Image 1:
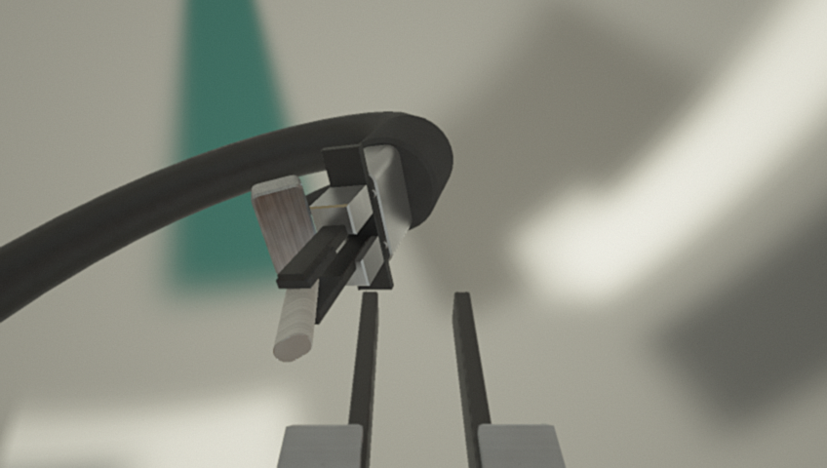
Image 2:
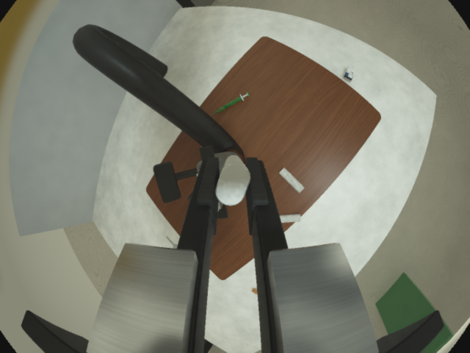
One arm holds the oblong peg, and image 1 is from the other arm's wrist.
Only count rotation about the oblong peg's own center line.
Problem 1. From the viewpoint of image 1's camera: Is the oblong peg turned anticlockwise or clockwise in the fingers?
anticlockwise
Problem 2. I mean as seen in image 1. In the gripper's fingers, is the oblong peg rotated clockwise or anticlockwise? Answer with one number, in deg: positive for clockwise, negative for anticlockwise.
-20
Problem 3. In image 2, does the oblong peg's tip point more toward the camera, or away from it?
away
